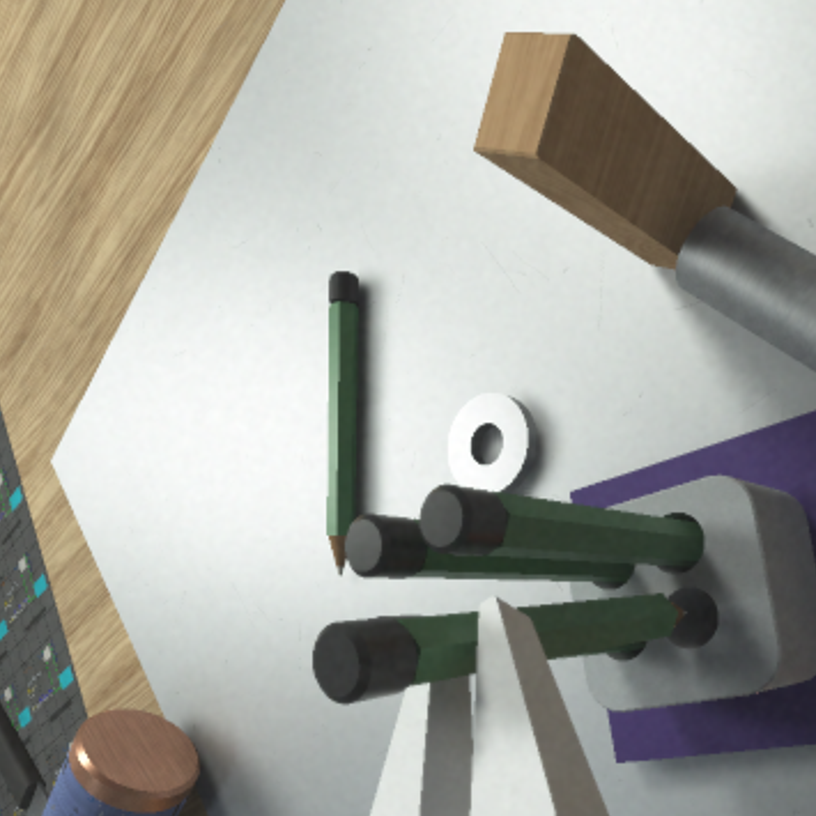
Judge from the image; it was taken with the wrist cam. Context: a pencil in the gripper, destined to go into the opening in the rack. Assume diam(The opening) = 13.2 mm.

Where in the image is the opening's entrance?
[688, 618]

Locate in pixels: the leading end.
[683, 612]

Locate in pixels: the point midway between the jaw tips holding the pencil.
[473, 624]

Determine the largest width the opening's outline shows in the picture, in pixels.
62

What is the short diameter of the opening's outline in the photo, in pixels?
58

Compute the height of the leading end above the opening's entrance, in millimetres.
0.2

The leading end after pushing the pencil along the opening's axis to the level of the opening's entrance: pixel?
[684, 612]

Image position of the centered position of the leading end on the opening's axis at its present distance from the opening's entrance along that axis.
[688, 618]

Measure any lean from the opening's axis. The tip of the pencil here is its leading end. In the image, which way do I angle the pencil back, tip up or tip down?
Tip down

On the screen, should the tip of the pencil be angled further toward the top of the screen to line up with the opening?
No

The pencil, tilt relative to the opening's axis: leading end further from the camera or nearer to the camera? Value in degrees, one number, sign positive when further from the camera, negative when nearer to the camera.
1

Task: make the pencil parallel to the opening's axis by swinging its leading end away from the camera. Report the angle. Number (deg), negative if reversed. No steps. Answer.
-1
